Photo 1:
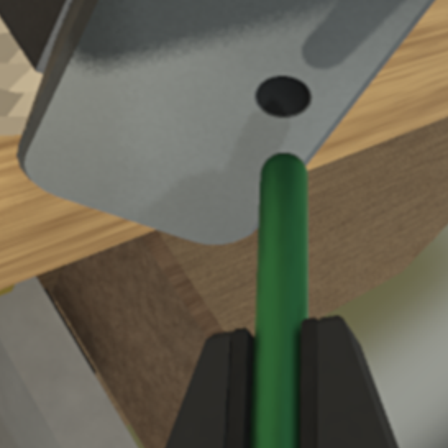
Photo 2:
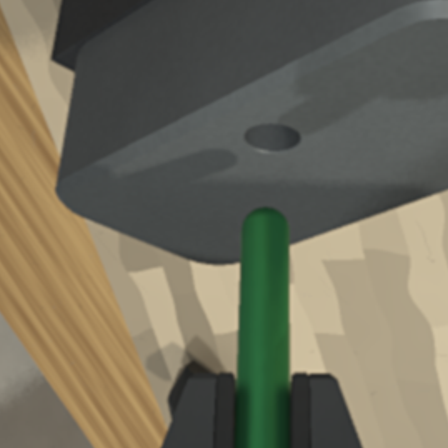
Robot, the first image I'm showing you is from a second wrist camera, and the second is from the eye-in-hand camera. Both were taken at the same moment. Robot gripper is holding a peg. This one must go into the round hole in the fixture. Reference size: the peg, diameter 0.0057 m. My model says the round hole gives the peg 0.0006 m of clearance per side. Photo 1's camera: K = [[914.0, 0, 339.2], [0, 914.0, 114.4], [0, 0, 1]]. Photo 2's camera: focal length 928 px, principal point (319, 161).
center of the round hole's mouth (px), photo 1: (283, 97)
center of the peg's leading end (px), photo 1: (284, 156)
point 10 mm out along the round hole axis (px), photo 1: (280, 153)
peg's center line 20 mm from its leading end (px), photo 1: (281, 311)
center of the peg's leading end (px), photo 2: (265, 211)
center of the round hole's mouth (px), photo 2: (272, 138)
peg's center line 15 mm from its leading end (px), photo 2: (264, 325)
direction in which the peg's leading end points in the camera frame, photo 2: [-0.02, -0.79, 0.61]
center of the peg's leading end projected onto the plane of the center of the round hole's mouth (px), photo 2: (269, 137)
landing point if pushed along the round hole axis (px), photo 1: (287, 99)
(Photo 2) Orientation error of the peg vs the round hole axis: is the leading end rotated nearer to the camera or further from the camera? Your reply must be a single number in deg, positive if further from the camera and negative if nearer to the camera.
+9
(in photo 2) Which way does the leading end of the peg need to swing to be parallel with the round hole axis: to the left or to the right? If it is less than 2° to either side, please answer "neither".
neither
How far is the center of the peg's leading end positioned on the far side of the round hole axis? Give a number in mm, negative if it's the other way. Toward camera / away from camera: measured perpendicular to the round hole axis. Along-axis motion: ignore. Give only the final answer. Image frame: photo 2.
0
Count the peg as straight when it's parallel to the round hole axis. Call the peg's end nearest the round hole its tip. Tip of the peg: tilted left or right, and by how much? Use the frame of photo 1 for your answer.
Left by 2°
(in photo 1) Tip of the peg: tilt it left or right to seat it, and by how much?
Right by 2°
